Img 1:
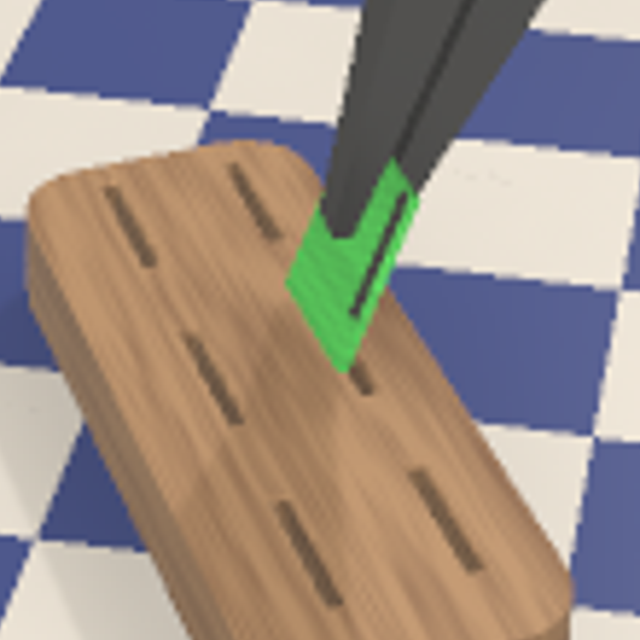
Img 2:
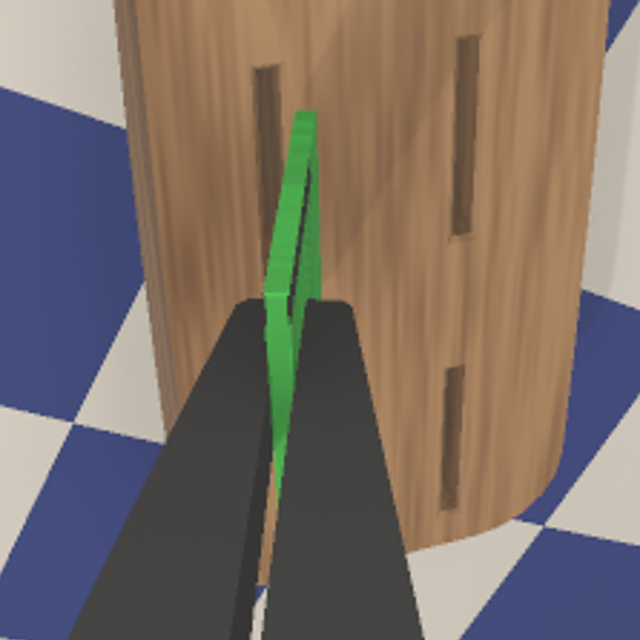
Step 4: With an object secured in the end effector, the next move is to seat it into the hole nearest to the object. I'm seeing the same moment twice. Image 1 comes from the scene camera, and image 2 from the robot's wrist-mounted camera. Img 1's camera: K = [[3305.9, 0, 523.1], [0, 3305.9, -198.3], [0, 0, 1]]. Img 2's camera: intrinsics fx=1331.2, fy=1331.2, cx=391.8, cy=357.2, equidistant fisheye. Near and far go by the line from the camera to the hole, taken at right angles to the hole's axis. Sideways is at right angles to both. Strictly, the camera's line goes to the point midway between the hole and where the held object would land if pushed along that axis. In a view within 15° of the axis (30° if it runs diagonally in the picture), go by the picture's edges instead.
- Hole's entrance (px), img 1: (342, 347)
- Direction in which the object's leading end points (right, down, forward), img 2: [0.02, -0.61, 0.79]
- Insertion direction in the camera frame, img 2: [-0.33, -0.58, 0.74]
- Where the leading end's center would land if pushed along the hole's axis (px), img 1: (314, 336)
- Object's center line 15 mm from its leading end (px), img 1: (348, 248)
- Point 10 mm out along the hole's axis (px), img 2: (301, 224)

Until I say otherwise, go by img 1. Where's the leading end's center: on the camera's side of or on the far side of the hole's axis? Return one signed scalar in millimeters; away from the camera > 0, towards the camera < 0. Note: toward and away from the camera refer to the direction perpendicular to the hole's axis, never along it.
+2.6

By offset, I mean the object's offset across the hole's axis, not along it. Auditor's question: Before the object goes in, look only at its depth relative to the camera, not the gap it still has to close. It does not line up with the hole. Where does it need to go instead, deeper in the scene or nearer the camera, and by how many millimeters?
Nearer the camera, 2.6 mm
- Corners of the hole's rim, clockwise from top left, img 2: (257, 71), (281, 67), (289, 270), (268, 275)
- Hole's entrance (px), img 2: (274, 175)
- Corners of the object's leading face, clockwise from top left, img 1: (284, 284), (295, 285), (347, 372), (335, 371)

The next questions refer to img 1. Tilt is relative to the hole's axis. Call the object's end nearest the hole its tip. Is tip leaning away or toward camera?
toward

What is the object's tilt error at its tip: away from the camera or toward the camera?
The tip is off by 7° toward the camera.
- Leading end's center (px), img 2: (309, 211)
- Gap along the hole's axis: 1.8 mm
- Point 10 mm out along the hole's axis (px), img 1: (343, 295)
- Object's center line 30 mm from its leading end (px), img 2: (284, 395)
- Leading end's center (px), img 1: (315, 327)
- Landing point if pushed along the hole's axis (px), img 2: (304, 203)

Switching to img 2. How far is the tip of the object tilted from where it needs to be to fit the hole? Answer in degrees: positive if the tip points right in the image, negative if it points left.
+19°

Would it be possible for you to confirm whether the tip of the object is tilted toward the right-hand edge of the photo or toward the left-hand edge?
It is tilted toward the right-hand edge.
